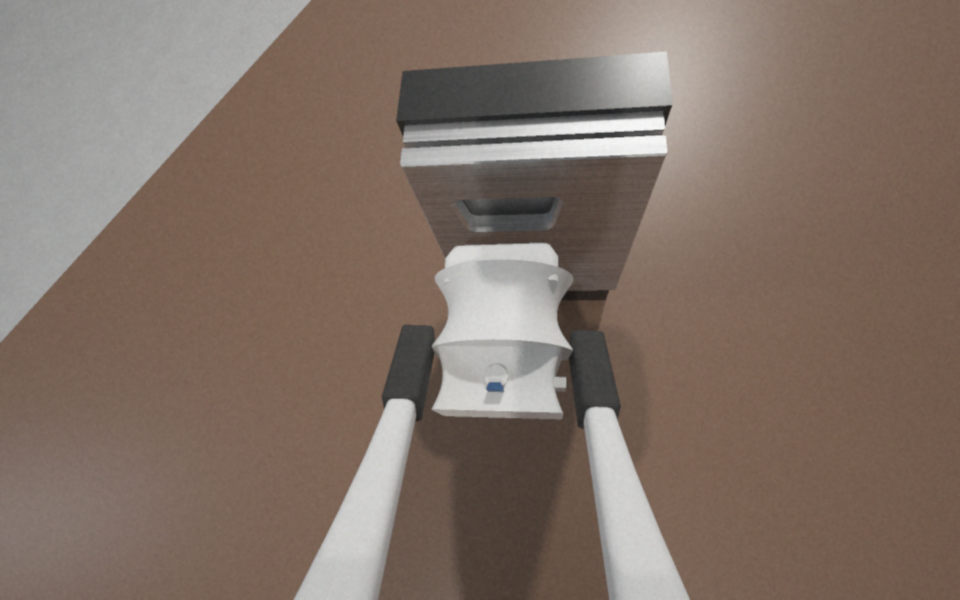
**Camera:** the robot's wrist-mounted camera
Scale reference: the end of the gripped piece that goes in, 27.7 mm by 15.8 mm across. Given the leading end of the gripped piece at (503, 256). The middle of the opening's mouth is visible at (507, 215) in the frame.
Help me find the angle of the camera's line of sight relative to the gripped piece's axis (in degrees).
65.0

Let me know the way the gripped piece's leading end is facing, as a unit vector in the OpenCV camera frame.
[0.05, -0.94, 0.34]

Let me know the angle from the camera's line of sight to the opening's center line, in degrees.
60.1

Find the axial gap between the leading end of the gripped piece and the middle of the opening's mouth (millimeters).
14.8

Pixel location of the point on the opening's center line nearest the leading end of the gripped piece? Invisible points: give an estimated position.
(506, 264)

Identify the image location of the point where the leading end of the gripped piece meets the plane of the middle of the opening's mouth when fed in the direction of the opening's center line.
(505, 206)

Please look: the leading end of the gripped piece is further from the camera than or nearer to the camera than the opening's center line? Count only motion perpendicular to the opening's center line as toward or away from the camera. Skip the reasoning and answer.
nearer

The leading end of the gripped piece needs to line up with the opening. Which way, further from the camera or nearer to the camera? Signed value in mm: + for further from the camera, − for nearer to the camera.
4.8
